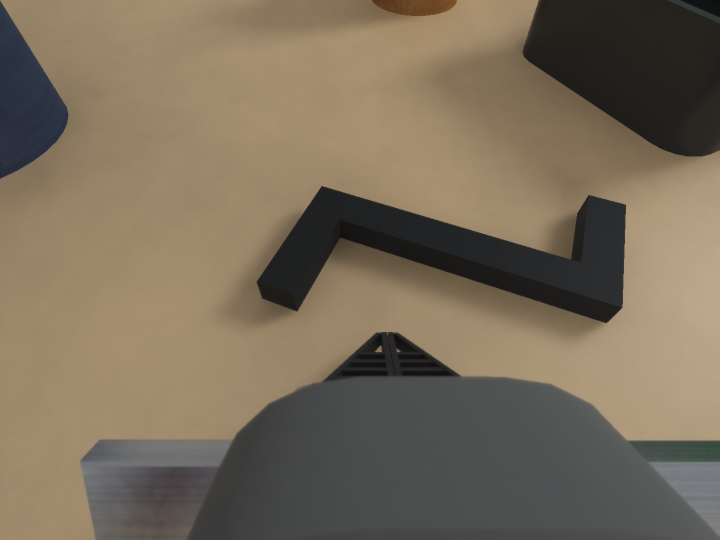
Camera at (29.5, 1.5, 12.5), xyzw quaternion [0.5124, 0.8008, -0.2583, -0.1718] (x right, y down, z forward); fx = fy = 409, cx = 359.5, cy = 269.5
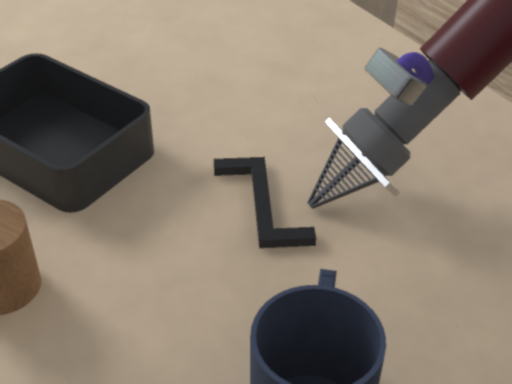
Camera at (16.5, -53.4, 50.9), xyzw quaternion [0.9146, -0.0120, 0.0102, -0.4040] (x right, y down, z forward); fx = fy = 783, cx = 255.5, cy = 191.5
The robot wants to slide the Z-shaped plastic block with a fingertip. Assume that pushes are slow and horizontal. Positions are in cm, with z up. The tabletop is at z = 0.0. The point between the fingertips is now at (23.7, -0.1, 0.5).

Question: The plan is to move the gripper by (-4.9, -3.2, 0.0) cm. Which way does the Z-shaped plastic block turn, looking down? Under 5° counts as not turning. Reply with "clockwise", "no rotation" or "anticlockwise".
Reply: clockwise

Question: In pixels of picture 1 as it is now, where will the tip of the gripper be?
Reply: (359, 209)

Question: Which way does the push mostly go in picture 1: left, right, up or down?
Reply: up

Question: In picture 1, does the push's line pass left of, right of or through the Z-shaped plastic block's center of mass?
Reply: Left of it
